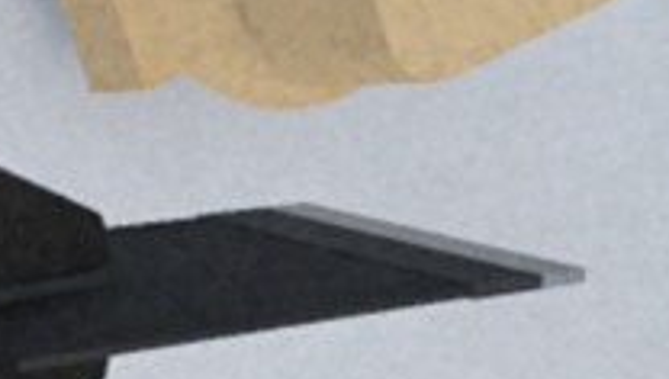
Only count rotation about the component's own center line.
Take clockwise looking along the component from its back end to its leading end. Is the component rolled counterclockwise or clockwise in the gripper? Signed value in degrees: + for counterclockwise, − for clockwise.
-7

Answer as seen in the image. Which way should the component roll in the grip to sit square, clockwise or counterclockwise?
Counterclockwise
